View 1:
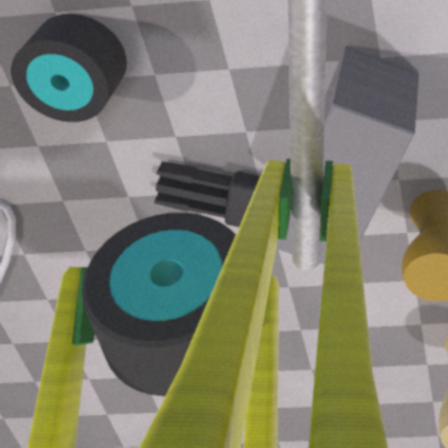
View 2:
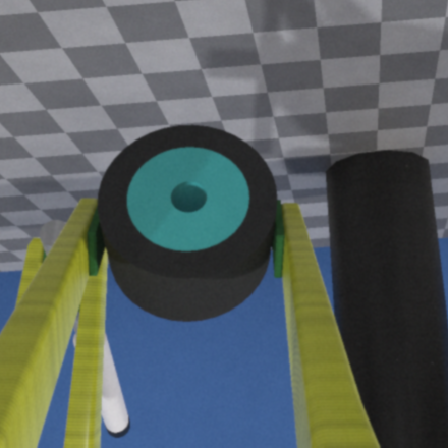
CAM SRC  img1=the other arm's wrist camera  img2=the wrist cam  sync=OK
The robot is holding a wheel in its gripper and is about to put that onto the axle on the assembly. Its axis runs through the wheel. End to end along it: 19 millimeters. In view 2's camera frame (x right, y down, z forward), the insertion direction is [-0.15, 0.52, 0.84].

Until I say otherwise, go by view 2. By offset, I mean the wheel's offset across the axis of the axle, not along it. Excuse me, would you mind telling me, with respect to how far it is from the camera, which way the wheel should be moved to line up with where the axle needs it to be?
Farther from the camera
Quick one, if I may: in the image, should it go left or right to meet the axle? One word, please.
left
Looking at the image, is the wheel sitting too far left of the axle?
No
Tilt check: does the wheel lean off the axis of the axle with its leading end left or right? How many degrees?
Right, 1°
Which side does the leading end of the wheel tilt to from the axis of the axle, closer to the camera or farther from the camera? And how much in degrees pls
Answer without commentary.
Closer, 3°
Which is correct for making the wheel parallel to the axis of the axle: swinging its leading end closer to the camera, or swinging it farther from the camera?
Farther
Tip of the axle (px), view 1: (306, 258)
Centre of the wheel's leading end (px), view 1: (166, 272)
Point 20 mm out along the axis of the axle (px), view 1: (306, 319)
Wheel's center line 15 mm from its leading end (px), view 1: (178, 316)
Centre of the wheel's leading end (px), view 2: (191, 247)
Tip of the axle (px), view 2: (54, 233)
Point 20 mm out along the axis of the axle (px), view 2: (37, 182)
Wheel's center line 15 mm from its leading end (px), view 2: (189, 208)
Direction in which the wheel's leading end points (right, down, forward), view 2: [-0.12, 0.57, 0.81]
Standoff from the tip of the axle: 2.5 mm
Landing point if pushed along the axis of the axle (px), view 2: (191, 252)
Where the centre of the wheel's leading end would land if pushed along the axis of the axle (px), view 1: (165, 264)
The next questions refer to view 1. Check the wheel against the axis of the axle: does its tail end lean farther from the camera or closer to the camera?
Farther
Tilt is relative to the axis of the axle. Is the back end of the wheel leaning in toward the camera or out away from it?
away
